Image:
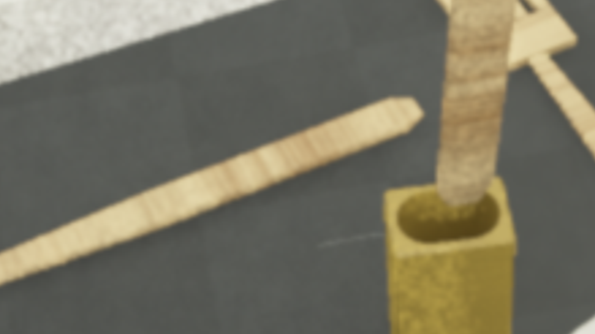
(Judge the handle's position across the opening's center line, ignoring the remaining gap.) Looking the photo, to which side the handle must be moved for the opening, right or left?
Left

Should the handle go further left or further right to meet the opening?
left

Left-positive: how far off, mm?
-2 mm

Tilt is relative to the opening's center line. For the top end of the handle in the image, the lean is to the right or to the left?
right

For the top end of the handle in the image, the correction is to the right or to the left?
left

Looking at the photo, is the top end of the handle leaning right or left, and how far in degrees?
Right, 3°

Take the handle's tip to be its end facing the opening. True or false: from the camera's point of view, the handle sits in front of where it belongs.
True

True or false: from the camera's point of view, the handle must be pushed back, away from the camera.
True

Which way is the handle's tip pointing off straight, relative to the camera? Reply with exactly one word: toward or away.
away

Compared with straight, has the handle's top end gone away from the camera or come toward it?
Toward

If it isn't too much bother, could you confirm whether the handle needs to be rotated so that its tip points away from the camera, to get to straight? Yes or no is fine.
No
